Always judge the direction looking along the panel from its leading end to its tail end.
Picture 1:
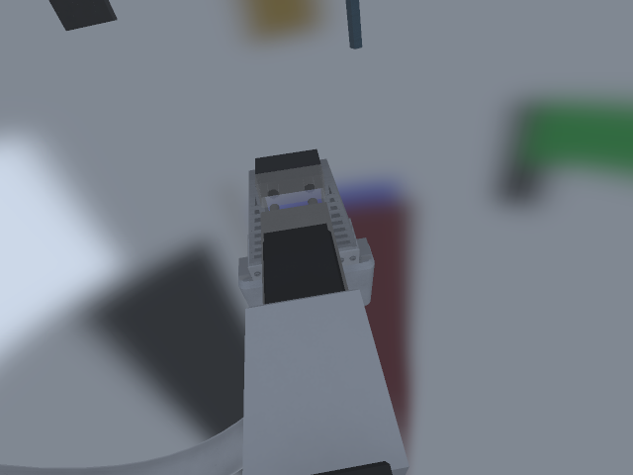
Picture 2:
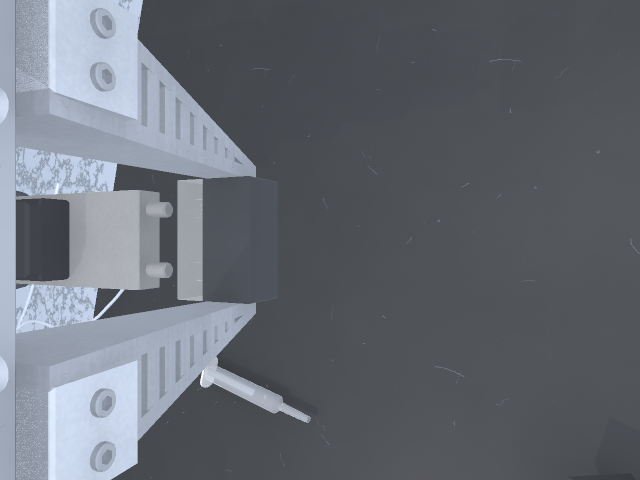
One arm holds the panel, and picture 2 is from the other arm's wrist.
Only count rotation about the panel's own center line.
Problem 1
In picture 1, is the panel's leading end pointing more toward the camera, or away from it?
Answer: Away
